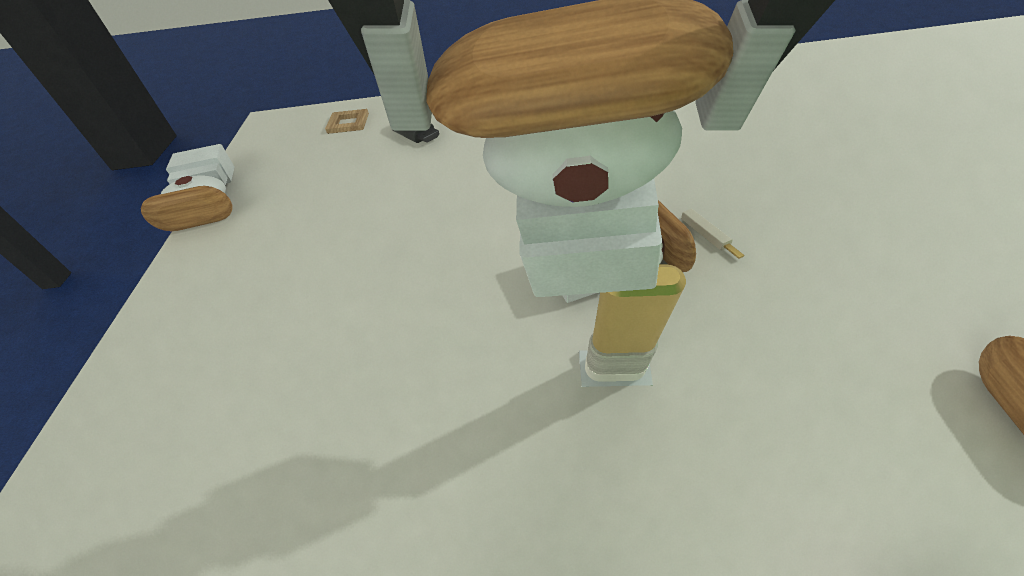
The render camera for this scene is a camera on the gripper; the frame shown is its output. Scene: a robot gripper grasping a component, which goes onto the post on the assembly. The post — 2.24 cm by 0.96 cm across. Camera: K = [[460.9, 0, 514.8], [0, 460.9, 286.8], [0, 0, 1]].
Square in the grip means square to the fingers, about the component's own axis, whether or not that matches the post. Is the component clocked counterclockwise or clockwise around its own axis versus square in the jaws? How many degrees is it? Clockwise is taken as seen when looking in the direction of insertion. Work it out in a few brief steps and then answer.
Across its leading end, its midline runs from (533, 267) to (652, 257)
Square in the fingers, that would run from (533, 268) to (652, 256)
So it's rolled about 1° clockwise
Answer: 1 degree clockwise
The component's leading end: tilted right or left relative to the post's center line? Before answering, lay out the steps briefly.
Leading end at (591, 262)
50 mm back along its center line: (575, 115)
If it were straight, that would be at (609, 114)
The difference has a component of 33.1 px left
At about 5.61 px/mm, that's 33.1 / 5.61 = 5.9 mm
Its rear end leans asin(5.9 / 50) = 7° that way, so its leading end points right
Answer: right
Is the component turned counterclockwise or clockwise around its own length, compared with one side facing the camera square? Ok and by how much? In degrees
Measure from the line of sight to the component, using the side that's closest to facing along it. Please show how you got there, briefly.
Across its leading end, its midline runs from (533, 267) to (652, 257)
Square to the camera, that would run from (533, 269) to (652, 255)
So it's rolled about 2° clockwise
Answer: 2 degrees clockwise
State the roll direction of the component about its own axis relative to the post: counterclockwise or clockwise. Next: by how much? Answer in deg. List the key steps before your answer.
Across its leading end, its midline runs from (533, 267) to (652, 257)
Matched to the post, that would run from (533, 268) to (652, 256)
So it's rolled about 1° clockwise
Answer: 1 degree clockwise
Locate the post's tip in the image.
(645, 276)
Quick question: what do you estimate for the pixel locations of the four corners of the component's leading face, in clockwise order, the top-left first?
(533, 239), (648, 228), (657, 289), (533, 298)
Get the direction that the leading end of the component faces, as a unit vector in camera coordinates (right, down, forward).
[0.20, 0.48, 0.85]
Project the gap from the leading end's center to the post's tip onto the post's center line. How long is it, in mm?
2.1 mm
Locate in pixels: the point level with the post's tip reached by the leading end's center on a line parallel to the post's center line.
(591, 266)
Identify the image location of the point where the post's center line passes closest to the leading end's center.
(646, 272)
